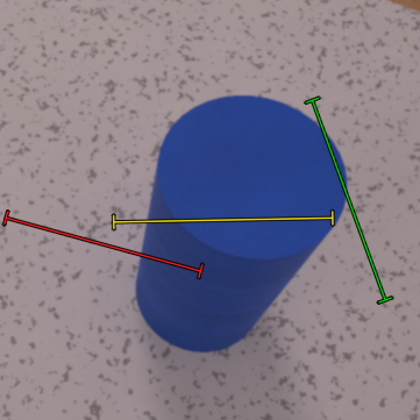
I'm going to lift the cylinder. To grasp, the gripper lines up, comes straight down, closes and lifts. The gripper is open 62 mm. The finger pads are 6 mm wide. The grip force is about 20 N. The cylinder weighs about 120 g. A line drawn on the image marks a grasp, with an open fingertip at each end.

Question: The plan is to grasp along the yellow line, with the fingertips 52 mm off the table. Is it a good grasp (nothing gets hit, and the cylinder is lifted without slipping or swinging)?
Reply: Yes
